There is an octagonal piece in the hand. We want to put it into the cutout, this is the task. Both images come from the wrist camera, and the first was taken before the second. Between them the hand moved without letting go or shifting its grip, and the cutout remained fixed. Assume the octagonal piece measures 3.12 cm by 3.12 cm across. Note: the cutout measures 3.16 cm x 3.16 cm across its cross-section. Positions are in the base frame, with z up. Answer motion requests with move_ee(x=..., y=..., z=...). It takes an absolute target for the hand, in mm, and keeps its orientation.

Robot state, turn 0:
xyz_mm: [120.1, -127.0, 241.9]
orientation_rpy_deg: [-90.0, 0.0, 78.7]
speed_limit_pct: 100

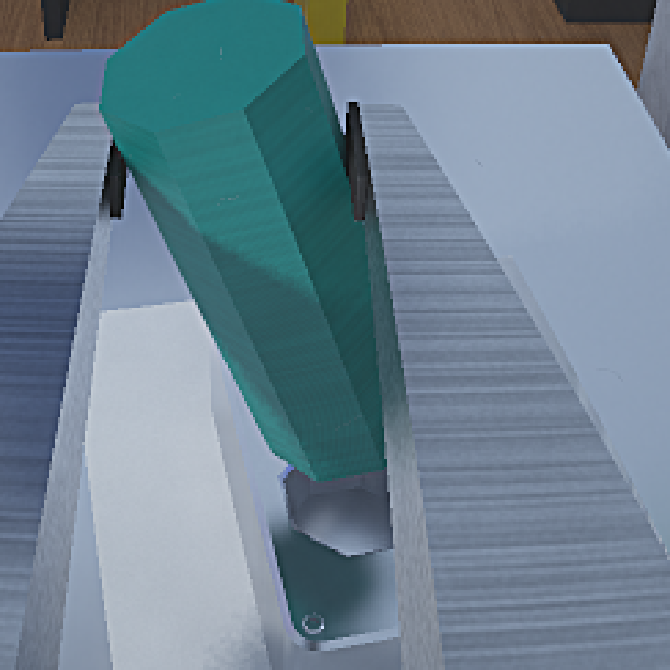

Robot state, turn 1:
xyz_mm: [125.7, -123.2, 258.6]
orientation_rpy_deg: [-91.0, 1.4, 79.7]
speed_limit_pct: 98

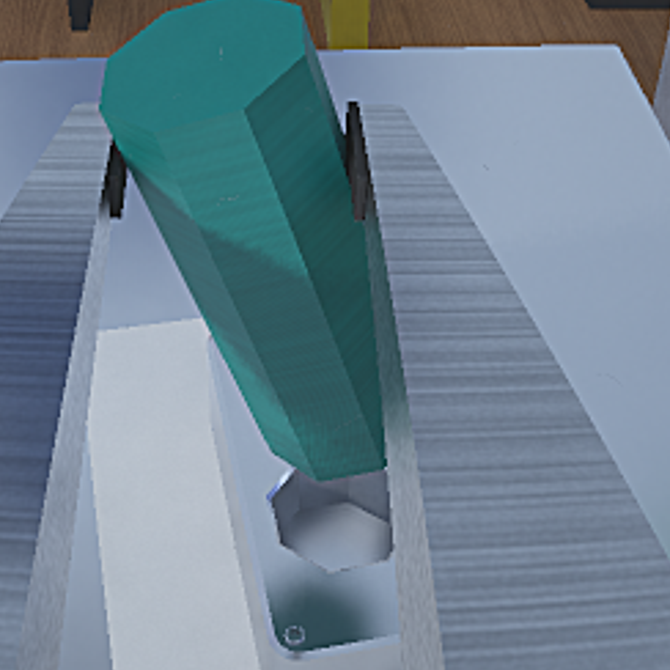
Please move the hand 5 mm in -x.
move_ee(x=120.7, y=-123.2, z=258.6)

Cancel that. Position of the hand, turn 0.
[120.1, -127.0, 241.9]
